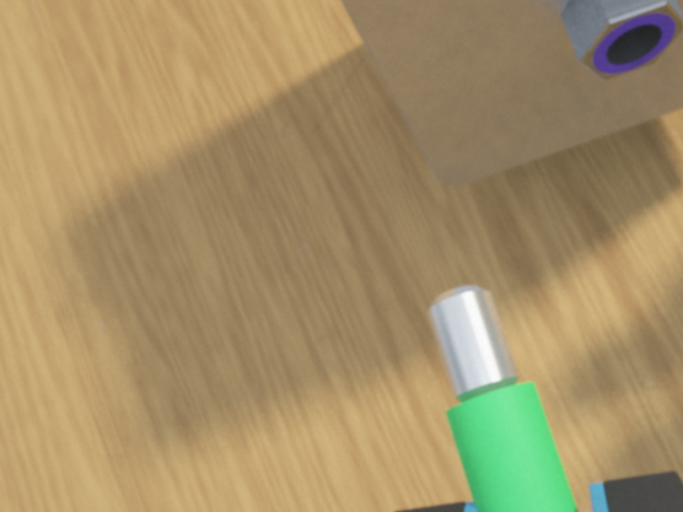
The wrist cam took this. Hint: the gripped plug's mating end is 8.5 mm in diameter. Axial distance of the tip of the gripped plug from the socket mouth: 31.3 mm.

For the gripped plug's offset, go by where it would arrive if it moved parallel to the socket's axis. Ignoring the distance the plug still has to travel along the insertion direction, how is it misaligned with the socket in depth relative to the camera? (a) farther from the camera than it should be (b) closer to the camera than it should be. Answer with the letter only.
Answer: b
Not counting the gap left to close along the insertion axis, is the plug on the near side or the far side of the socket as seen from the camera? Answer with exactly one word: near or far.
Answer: near
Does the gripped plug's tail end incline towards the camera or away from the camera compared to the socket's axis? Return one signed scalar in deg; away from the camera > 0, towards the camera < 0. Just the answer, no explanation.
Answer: 0
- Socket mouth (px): (633, 45)
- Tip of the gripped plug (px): (456, 294)
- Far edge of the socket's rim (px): (634, 61)
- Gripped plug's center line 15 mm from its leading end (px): (492, 405)
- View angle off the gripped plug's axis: 74°
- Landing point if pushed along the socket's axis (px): (387, 85)
